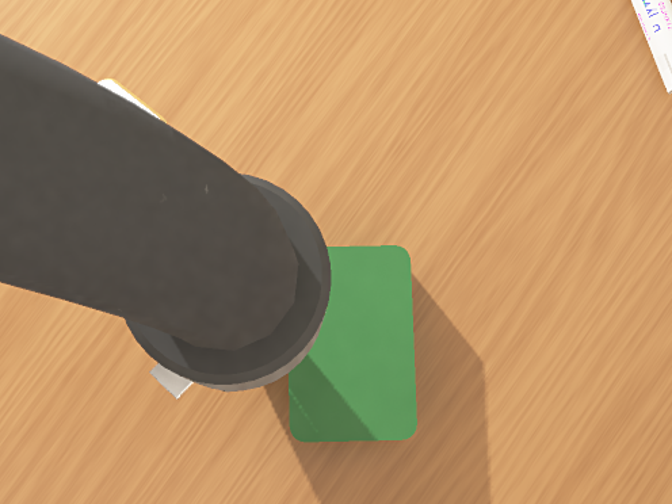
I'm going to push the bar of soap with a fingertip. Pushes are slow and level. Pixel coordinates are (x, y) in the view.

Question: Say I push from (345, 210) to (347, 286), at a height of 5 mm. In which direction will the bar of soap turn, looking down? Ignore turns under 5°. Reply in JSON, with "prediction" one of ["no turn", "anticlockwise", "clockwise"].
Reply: {"prediction": "no turn"}
